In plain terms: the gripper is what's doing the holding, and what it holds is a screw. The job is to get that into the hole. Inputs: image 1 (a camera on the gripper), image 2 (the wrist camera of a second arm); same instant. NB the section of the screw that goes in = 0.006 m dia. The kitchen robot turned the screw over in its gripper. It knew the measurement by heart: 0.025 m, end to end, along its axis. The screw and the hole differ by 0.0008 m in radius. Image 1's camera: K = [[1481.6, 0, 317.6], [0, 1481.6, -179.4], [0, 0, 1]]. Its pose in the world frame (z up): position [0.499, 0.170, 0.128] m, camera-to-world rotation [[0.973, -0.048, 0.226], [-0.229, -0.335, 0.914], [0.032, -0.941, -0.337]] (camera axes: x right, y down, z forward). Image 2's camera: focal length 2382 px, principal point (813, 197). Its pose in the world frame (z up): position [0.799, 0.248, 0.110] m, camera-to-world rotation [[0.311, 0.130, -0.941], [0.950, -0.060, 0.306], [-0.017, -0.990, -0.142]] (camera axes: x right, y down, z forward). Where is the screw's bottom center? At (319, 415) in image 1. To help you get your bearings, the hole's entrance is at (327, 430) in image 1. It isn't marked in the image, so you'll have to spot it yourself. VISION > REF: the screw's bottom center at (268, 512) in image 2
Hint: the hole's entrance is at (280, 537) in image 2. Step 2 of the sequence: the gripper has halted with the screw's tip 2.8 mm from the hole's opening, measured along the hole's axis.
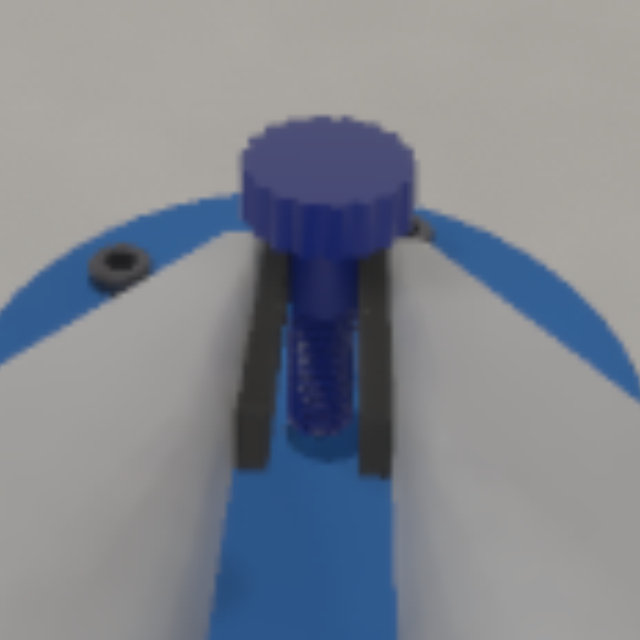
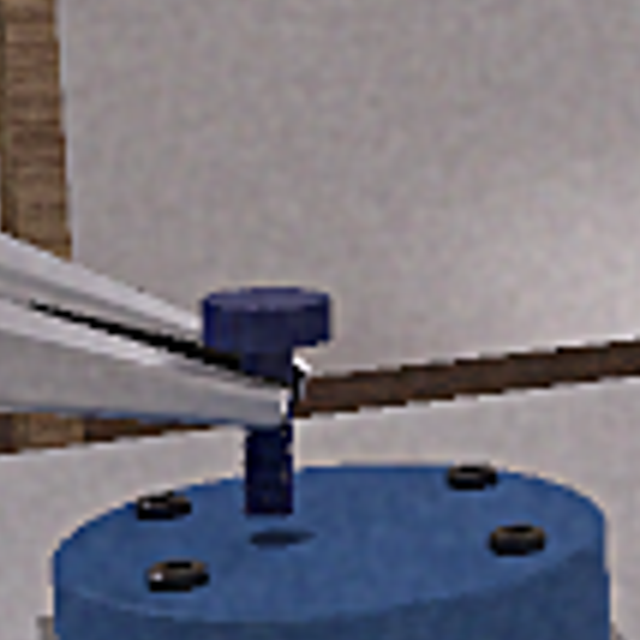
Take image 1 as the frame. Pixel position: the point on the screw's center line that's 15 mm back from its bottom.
(324, 265)
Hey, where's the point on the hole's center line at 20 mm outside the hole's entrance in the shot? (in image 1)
(335, 237)
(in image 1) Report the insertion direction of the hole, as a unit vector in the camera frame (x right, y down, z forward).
[-0.03, 0.94, 0.34]
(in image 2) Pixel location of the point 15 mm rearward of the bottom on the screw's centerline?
(267, 384)
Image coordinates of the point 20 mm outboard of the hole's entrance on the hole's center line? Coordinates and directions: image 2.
(272, 367)
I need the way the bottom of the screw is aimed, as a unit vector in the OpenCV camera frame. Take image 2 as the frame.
[-0.02, 0.99, 0.14]
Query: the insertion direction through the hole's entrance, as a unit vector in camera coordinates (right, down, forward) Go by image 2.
[0.02, 0.99, 0.14]
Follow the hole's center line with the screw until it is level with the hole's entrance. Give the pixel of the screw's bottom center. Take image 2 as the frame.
(269, 536)
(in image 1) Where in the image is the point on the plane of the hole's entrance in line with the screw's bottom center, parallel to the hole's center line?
(318, 441)
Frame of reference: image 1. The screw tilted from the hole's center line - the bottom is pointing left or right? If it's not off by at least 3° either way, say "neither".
neither
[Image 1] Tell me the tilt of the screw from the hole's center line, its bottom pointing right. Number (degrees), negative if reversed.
0.2
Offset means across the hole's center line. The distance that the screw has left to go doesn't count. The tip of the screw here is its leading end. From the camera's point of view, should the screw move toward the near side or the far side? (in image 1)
Toward the far side.
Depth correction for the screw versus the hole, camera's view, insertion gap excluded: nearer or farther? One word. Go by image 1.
farther
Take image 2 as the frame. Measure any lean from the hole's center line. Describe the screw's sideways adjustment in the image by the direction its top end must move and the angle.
Left, 2.3°
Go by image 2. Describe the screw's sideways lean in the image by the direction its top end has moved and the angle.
Right, 2.3°
